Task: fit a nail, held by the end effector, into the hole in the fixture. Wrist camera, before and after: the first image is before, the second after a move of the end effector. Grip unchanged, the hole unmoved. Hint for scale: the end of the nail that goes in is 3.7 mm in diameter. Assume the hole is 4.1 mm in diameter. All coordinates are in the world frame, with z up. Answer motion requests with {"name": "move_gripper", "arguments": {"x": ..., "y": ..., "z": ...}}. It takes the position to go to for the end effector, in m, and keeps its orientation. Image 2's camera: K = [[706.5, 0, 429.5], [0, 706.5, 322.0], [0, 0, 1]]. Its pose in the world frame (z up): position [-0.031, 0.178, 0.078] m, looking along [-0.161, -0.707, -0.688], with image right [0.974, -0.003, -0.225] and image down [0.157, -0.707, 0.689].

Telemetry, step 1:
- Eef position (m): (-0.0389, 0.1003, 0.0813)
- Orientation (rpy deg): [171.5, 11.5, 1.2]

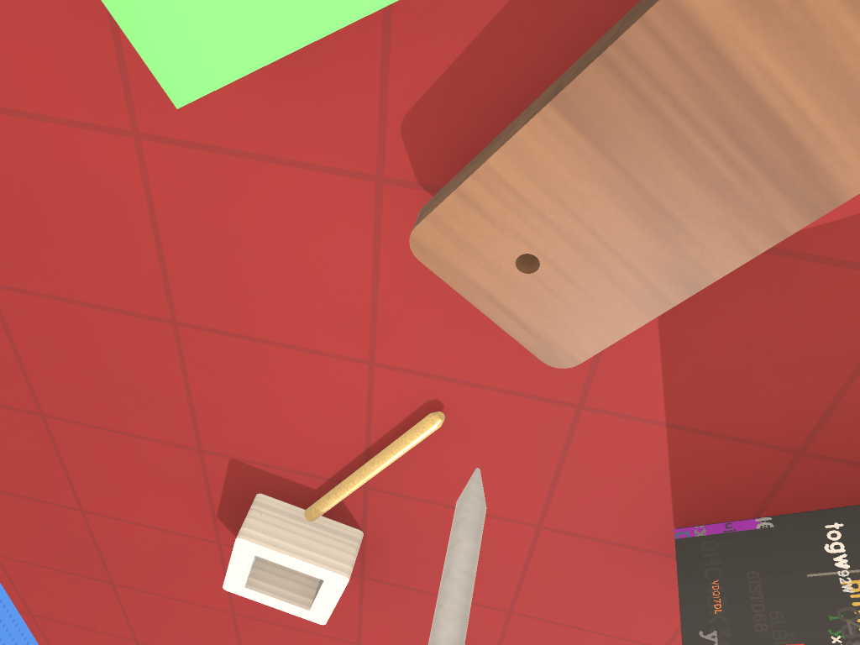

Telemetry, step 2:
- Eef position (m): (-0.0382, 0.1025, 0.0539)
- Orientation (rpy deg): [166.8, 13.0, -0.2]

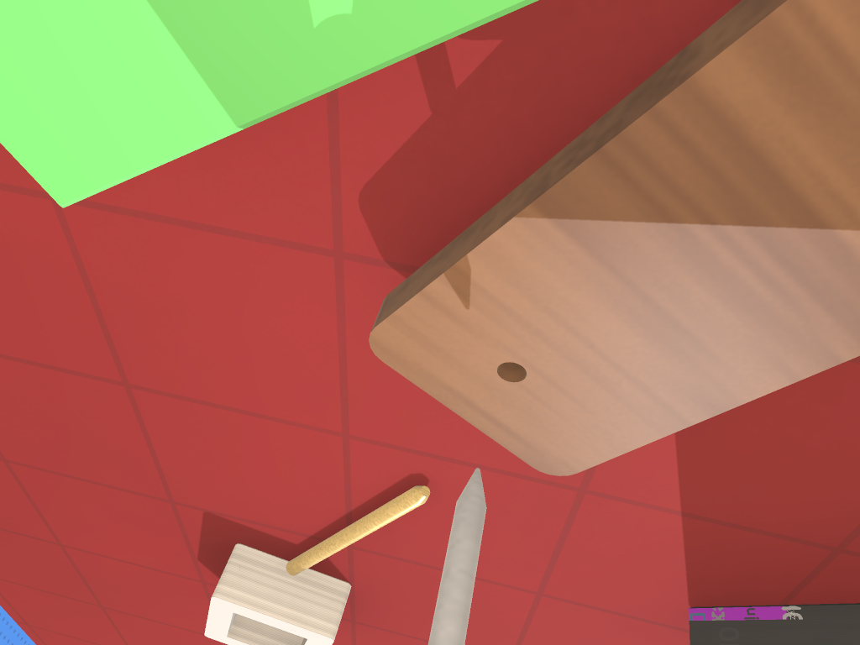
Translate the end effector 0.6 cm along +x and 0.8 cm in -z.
{"name": "move_gripper", "arguments": {"x": -0.0322, "y": 0.1025, "z": 0.0459}}

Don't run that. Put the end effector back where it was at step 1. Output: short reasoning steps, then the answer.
Now at (-0.0382, 0.1025, 0.0539)
Move by (-0.0007, -0.0022, 0.0274)
x: -0.0382 - 0.0007 = -0.0389
y: 0.1025 - 0.0022 = 0.1003
z: 0.0539 + 0.0274 = 0.0813
Answer: {"name": "move_gripper", "arguments": {"x": -0.0389, "y": 0.1003, "z": 0.0813}}
